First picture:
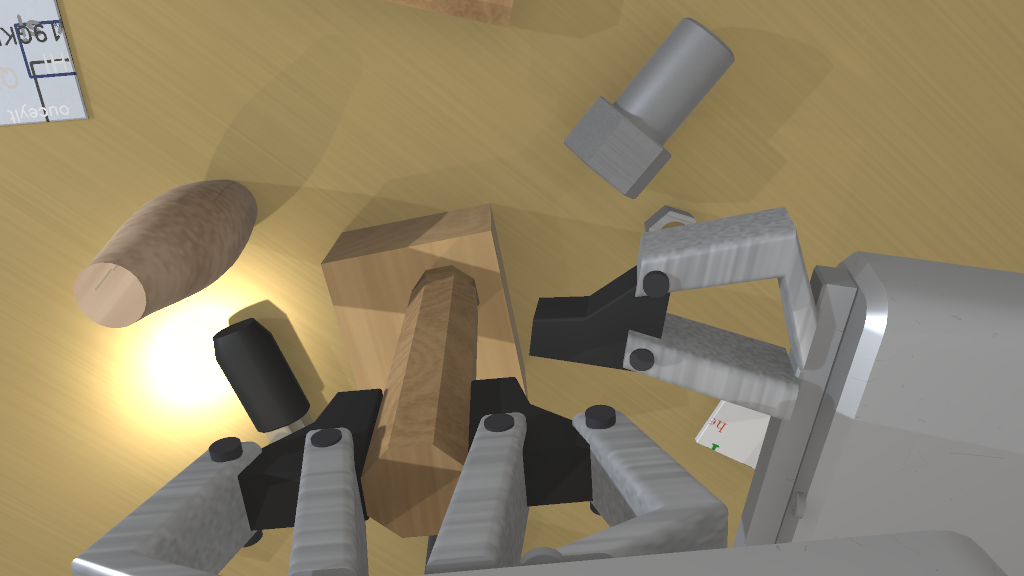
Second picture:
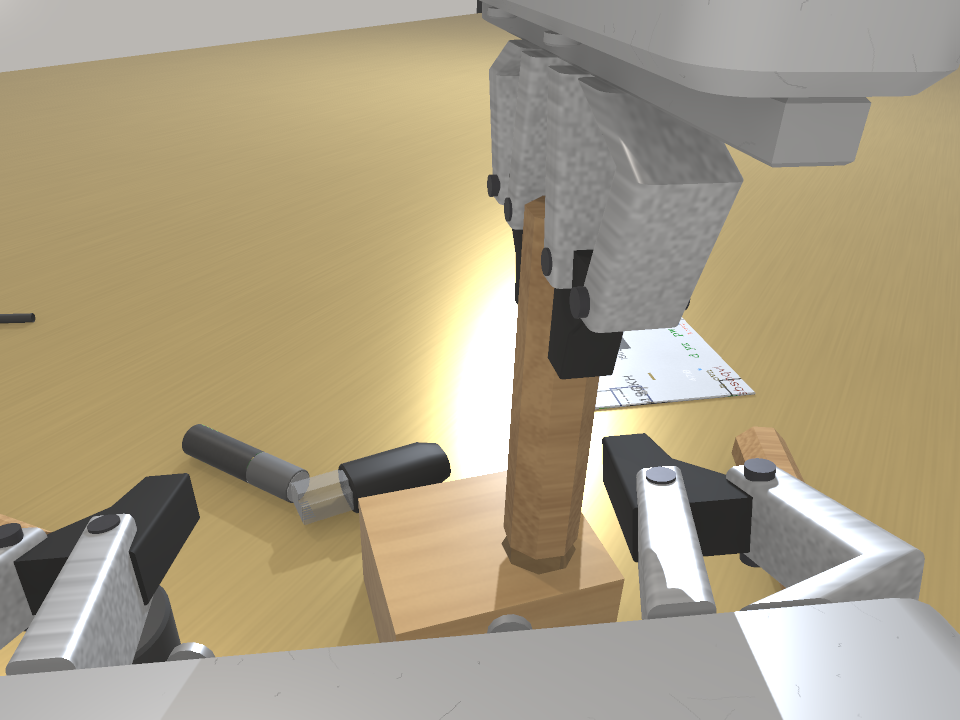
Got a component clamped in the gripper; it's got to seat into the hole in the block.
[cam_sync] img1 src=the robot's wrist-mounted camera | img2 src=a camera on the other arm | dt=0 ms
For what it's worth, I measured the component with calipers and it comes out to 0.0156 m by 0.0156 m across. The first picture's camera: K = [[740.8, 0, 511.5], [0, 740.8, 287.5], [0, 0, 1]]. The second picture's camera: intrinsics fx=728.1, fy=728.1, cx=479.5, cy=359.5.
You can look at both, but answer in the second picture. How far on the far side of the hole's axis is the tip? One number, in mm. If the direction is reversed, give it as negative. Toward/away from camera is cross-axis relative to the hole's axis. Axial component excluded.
+0.1
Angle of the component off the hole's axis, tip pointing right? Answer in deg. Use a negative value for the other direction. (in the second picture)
0.0
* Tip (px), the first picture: (444, 303)
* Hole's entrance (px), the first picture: (445, 297)
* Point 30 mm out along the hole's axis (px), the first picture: (438, 348)
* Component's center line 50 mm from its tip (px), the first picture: (429, 404)
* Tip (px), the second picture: (540, 532)
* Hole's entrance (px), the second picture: (538, 546)
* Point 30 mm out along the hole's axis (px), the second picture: (549, 441)
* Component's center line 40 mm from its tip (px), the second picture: (555, 383)
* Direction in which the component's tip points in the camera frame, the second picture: [-0.03, 0.86, 0.51]
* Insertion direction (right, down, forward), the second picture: [-0.03, 0.86, 0.51]
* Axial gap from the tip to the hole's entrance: 4.2 mm
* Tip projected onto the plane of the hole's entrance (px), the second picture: (538, 546)
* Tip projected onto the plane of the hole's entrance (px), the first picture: (445, 296)
